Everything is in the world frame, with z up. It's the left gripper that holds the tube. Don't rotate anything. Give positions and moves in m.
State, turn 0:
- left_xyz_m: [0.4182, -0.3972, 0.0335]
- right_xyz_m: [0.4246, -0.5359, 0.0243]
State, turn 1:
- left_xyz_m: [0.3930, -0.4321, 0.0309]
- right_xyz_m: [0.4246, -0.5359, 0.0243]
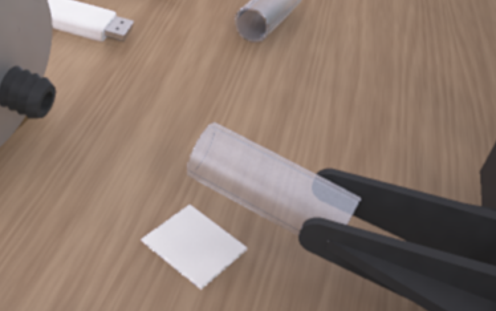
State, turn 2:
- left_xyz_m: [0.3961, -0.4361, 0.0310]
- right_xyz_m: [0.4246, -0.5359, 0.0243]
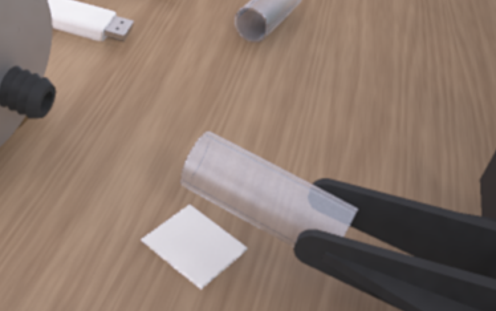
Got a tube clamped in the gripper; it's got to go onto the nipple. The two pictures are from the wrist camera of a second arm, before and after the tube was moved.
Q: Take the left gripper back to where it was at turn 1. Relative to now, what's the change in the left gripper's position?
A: [-0.0031, 0.0040, -0.0001]
